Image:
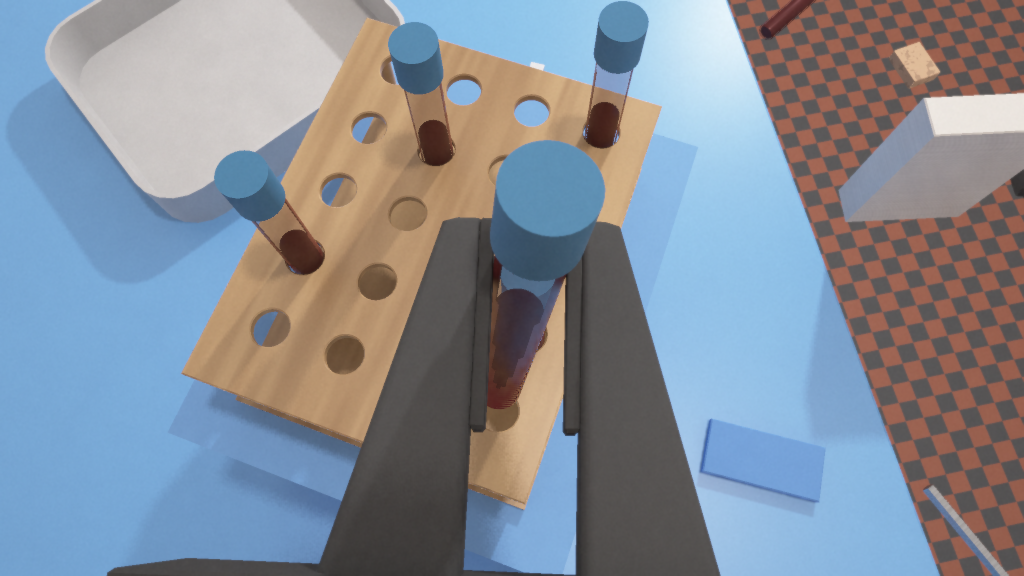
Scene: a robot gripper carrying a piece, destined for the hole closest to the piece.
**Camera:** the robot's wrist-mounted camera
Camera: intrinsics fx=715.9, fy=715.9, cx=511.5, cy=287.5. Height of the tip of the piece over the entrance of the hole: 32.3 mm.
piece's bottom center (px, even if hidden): (498, 388)
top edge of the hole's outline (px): (498, 390)
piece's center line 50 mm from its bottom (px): (518, 312)
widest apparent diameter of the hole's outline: 41 px
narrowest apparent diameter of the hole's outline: 41 px
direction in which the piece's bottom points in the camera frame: [-0.08, 0.37, 0.92]
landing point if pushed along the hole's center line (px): (502, 411)
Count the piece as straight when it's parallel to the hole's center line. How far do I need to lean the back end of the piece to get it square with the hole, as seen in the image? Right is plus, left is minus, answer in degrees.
-5°
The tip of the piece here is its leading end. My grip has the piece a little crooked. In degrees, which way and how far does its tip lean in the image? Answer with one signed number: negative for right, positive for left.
5°
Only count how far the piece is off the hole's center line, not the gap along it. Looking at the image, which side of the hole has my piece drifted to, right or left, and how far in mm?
Right, 1.0 mm
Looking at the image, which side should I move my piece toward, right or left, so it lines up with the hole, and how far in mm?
Left, 1.0 mm
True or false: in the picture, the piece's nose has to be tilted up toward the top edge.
True
